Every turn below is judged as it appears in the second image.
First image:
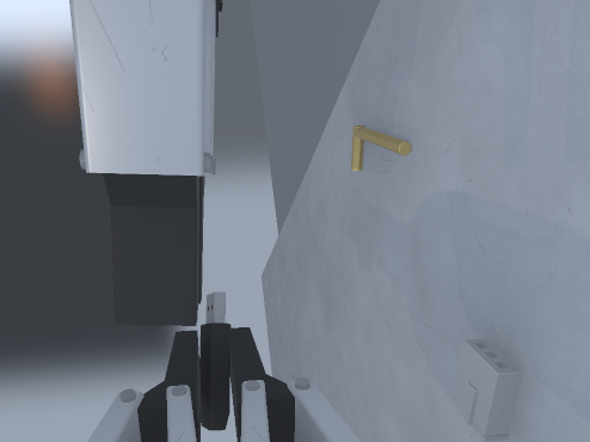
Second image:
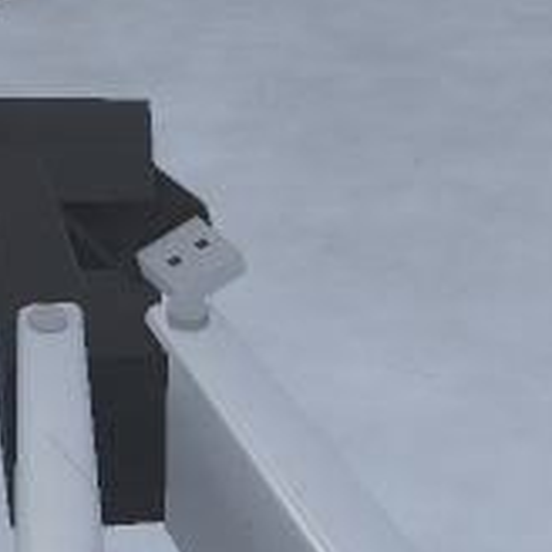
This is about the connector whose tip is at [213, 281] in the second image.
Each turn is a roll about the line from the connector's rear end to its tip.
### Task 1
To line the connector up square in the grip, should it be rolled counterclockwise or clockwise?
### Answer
clockwise

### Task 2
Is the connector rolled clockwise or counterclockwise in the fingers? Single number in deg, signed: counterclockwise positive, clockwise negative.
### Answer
17
